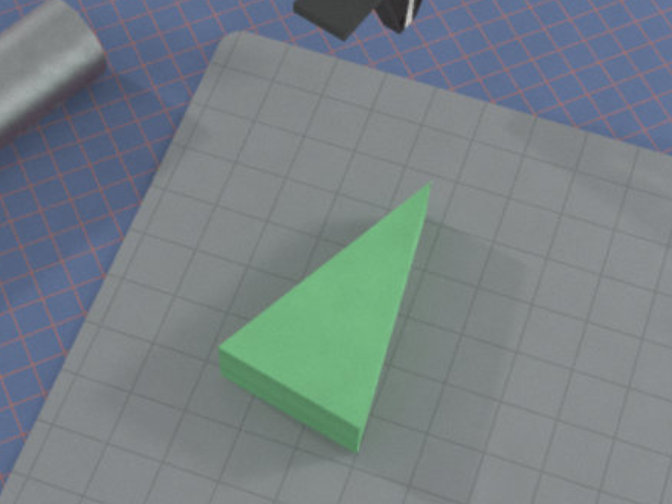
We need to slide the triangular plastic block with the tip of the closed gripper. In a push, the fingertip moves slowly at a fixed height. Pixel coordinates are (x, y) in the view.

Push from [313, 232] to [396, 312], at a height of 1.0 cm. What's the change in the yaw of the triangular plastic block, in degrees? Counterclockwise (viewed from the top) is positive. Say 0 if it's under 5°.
-35
